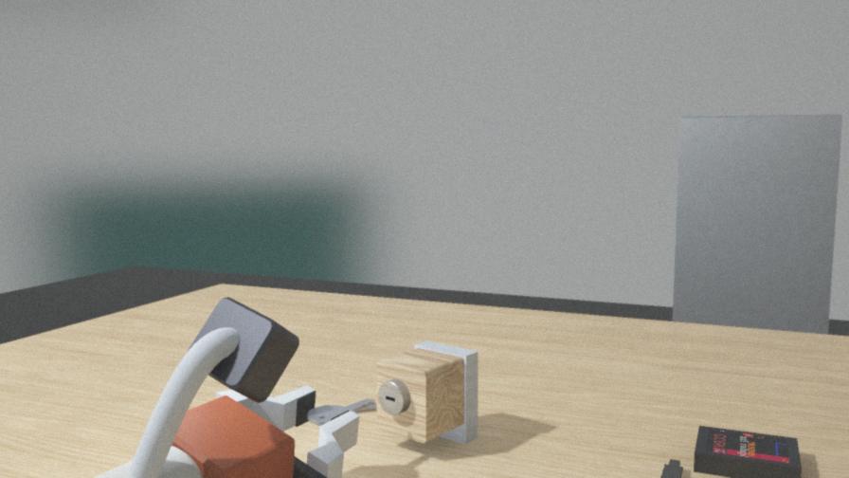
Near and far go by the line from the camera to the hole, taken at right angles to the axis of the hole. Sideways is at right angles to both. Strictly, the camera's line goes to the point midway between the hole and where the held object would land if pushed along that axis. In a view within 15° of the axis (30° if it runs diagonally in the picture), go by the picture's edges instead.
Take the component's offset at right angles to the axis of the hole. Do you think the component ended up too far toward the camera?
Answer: No
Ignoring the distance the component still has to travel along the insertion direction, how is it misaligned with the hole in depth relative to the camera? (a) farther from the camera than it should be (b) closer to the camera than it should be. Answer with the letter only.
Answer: a
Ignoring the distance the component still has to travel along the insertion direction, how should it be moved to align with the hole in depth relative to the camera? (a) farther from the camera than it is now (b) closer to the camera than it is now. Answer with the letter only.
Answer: b
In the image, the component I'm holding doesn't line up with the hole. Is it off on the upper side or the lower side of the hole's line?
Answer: upper
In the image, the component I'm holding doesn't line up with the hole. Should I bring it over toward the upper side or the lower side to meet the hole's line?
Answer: lower
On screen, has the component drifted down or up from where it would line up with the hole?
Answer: Up
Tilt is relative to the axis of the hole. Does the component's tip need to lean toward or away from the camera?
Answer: It needs to lean toward the camera.
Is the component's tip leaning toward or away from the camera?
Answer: It's leaning away from the camera.
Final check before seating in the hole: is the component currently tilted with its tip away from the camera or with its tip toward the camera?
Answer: It is tilted with its tip 1.6° away from the camera.
